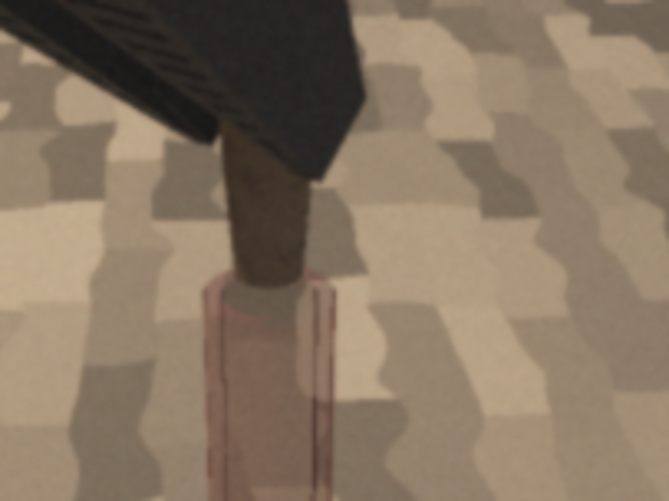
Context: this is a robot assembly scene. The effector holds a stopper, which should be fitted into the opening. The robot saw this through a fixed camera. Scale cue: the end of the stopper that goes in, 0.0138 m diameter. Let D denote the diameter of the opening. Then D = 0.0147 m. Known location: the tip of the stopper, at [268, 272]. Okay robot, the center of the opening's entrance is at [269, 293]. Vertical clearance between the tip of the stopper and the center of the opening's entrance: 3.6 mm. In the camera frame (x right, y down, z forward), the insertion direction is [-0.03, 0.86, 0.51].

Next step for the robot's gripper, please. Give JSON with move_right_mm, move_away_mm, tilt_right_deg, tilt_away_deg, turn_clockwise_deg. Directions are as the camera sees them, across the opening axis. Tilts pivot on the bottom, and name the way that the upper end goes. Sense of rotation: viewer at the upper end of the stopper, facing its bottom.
{"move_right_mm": 0.1, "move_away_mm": -0.1, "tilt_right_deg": 0, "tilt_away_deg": 0, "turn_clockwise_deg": 0}
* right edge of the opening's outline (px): [317, 293]
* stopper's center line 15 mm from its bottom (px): [268, 181]
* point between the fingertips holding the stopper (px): [274, 119]
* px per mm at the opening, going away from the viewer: 3.1
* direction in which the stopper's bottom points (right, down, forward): [-0.03, 0.86, 0.51]
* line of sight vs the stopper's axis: 63 deg
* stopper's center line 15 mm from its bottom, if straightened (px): [268, 181]
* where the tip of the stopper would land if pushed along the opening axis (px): [268, 293]
